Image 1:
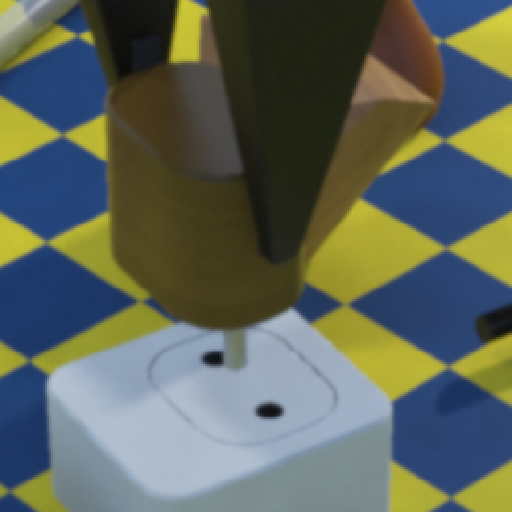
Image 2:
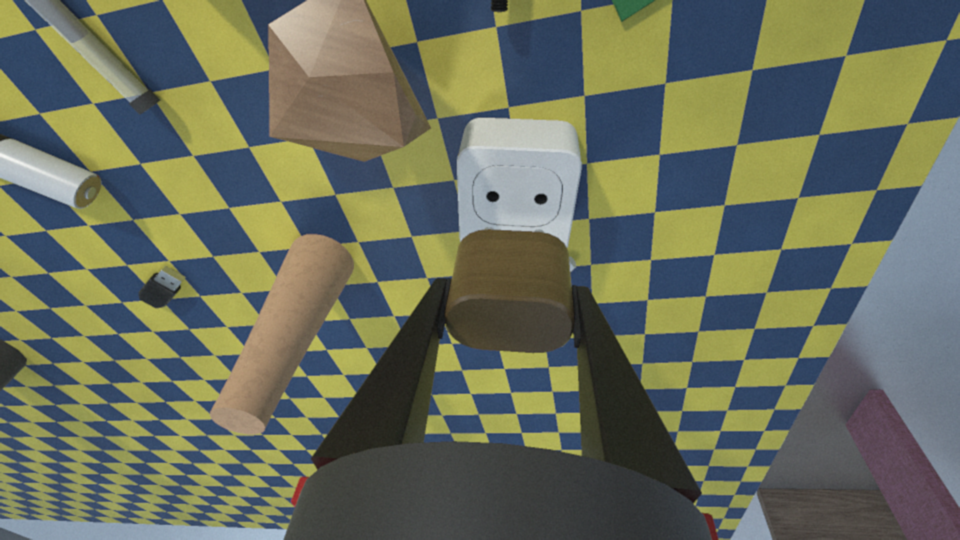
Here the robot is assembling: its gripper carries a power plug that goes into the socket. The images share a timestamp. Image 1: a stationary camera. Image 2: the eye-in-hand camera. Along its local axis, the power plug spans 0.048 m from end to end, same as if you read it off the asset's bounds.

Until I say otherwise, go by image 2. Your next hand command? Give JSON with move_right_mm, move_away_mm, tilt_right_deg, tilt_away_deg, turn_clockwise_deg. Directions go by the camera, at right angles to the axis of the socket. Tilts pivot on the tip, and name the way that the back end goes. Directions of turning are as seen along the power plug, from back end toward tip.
{"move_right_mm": 0.4, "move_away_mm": -6.9, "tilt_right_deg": 0, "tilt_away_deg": 0, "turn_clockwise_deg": 0}
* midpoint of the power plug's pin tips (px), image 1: [207, 339]
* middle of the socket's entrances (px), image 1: [242, 384]
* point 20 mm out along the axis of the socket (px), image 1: [240, 296]
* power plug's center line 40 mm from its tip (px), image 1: [204, 153]
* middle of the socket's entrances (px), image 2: [516, 197]
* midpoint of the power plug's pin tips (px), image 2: [513, 231]
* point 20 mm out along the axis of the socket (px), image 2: [515, 228]
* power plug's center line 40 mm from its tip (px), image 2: [509, 308]
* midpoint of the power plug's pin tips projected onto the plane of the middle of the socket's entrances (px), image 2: [514, 212]
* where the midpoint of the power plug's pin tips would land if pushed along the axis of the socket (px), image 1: [208, 395]

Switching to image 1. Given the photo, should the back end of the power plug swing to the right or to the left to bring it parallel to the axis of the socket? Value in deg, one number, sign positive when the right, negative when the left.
0
